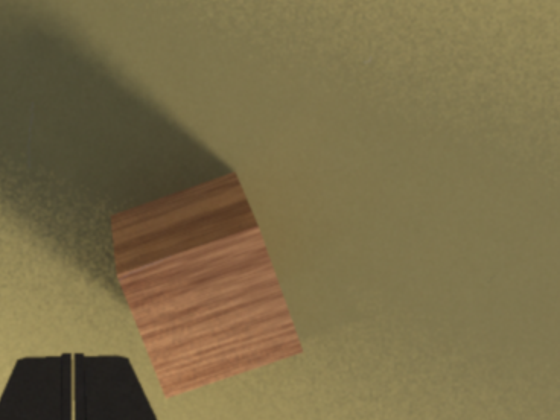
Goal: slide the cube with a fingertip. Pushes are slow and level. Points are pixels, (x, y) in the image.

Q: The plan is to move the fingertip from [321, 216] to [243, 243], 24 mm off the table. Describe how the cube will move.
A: It slides, and turns counterclockwise by about 15° (seen from above).
